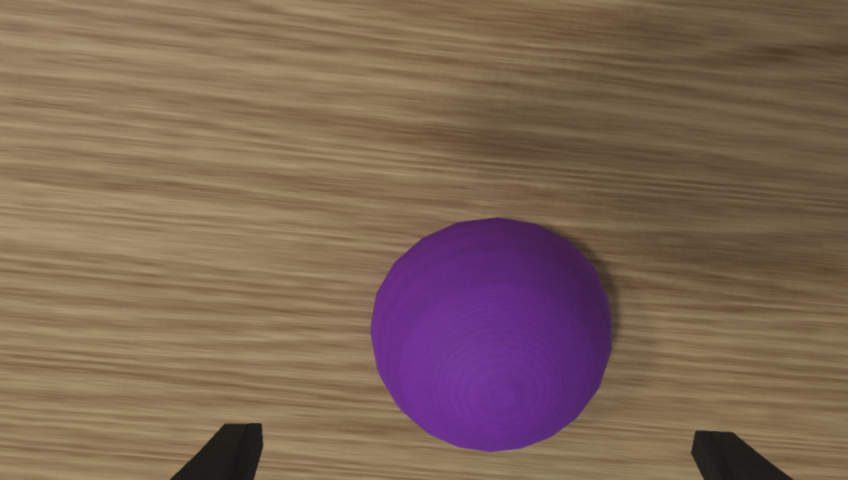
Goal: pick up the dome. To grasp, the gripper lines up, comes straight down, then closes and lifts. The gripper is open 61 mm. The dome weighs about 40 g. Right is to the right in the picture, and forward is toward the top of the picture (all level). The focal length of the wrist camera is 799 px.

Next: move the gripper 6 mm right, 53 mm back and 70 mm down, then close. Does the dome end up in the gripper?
No.
